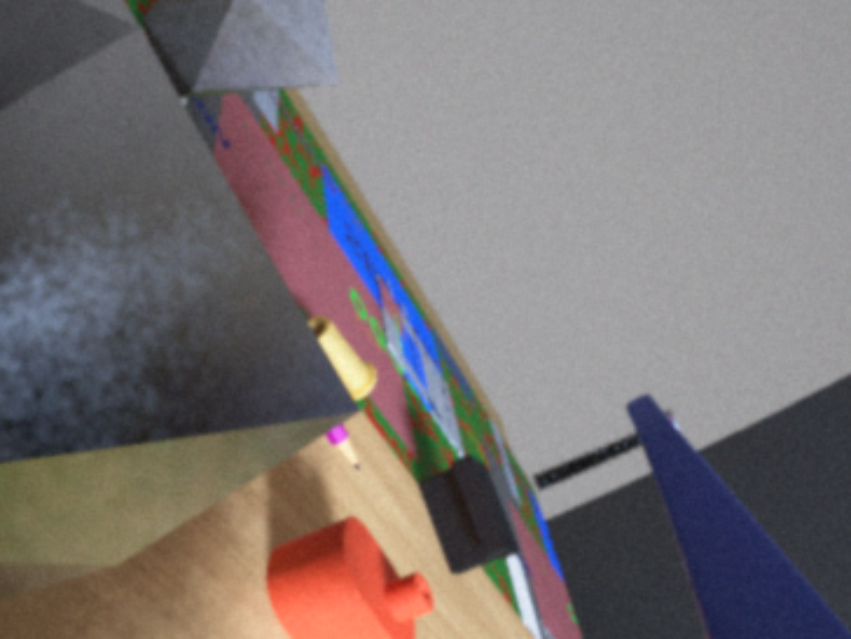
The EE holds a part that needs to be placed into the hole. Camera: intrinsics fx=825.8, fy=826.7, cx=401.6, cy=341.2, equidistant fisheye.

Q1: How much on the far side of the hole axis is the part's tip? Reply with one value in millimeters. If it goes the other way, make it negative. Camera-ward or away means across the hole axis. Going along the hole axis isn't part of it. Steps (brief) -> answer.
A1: Tip at x=535, y=483, hole at x=425, y=590
Gap along the axis ≈ 41.4 mm
Pushed straight in, it lands at x=355, y=559
Its miss has a component of 52.2 px towards the camera
Scale that way ≈ 1.31 px/mm
Offset = 52.2 / 1.31 = 39.8 mm
=> -39.8

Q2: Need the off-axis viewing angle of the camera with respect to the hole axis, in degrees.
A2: 74

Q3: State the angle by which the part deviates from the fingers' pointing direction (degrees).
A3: 86
